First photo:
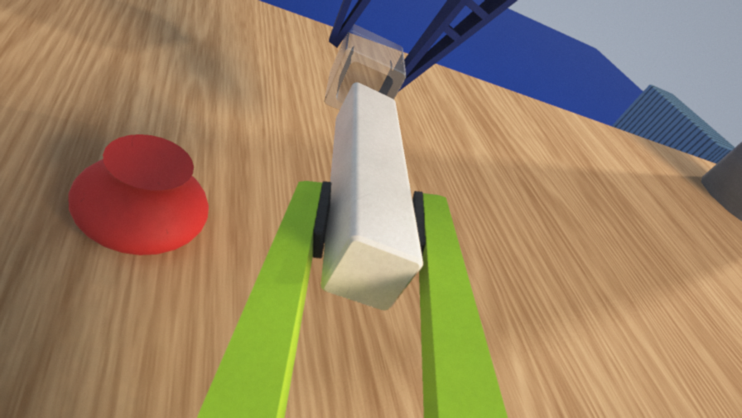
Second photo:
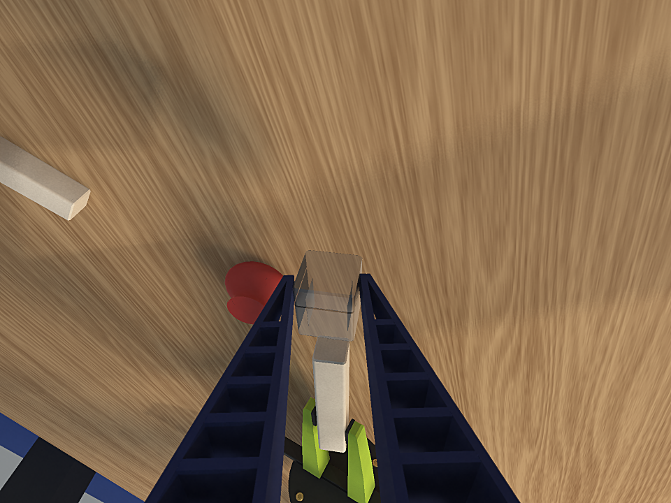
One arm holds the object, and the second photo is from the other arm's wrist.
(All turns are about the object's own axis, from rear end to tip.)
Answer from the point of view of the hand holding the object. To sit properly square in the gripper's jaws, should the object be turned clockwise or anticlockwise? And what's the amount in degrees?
21 degrees anticlockwise
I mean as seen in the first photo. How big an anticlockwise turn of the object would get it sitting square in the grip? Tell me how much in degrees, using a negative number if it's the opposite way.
21
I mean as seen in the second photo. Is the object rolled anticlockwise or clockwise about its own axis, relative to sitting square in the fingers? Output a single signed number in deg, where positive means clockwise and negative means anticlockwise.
-21
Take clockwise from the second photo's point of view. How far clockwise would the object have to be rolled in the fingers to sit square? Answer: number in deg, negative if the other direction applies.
21
